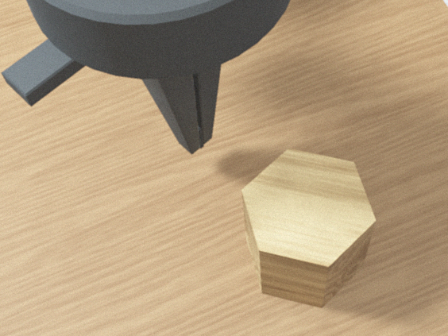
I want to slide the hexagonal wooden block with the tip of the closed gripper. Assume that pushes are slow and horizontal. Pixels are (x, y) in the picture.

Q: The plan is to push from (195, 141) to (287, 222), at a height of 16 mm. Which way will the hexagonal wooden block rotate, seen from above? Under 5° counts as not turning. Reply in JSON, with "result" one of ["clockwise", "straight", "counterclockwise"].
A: {"result": "straight"}
